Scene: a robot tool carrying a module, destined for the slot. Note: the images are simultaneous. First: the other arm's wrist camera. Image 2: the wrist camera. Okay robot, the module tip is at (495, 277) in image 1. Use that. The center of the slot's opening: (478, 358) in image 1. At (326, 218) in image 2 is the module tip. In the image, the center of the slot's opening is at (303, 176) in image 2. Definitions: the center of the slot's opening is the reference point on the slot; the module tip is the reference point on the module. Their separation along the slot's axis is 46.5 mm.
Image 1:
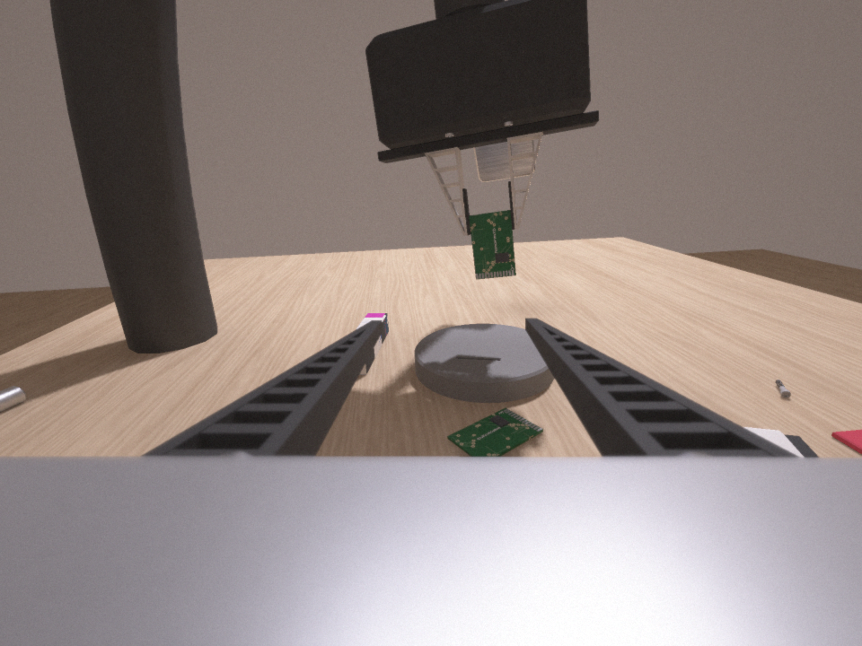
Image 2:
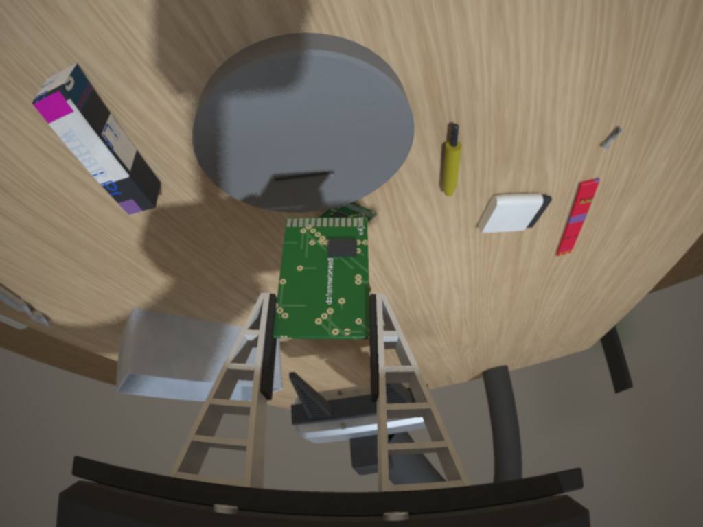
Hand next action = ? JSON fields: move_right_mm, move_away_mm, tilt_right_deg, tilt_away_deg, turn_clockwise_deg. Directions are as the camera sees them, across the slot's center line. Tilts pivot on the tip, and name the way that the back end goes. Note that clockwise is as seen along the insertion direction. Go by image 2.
{"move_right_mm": -7.7, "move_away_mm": 30.5, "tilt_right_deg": 7, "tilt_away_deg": 5, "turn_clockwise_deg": -2}

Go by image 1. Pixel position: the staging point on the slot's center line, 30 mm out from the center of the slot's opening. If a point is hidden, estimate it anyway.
(478, 314)

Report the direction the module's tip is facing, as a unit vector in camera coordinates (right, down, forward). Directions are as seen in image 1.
[0.13, 0.96, 0.24]

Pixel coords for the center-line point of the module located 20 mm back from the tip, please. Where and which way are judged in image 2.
(324, 269)

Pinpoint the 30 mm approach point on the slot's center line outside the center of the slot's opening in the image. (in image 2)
(307, 229)

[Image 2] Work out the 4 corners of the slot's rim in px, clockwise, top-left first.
(273, 178), (333, 171), (333, 175), (274, 182)

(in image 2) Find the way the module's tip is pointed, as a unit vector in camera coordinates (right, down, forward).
[0.00, -0.83, 0.55]

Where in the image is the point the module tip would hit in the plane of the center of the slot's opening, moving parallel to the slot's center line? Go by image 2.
(317, 126)

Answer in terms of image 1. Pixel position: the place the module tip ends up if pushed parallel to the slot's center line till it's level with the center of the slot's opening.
(494, 340)
